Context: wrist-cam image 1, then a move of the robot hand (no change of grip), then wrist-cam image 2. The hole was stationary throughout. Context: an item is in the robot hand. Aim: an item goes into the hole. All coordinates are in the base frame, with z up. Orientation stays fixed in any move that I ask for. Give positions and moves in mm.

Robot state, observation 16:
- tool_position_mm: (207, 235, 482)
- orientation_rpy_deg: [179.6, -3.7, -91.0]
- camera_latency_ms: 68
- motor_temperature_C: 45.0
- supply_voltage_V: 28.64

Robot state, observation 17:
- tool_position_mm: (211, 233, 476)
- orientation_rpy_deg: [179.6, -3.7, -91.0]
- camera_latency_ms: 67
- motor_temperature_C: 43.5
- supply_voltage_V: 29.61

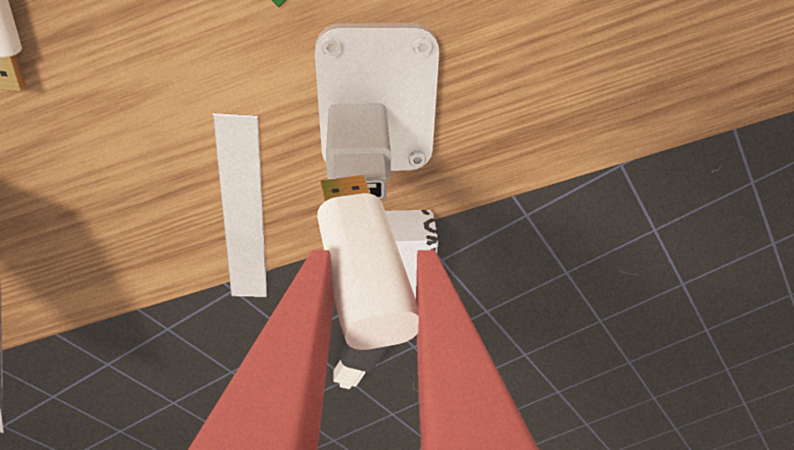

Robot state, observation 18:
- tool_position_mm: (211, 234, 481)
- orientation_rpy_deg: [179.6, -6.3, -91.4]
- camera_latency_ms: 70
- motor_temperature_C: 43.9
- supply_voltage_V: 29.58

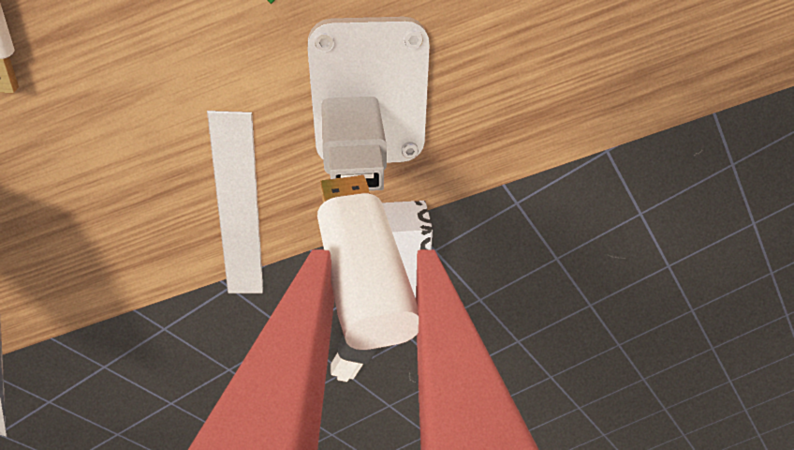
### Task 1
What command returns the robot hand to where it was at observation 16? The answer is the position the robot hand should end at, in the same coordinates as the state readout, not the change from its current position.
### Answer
(207, 235, 482)
